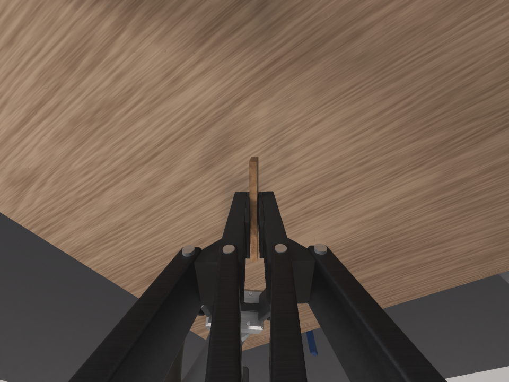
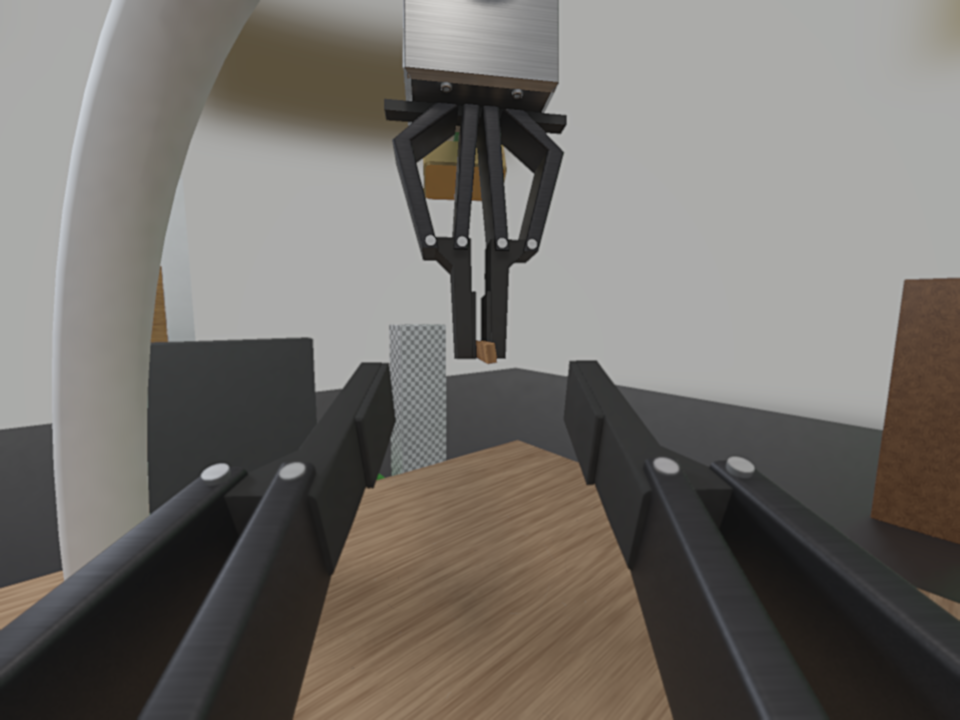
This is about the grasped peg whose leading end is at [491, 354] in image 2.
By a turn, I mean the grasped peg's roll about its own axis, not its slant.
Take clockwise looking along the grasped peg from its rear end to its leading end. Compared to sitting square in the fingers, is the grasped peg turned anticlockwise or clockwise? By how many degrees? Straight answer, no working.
clockwise, 9.1°
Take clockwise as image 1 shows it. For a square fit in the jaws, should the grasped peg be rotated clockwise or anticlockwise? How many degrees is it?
anticlockwise, 9.1°
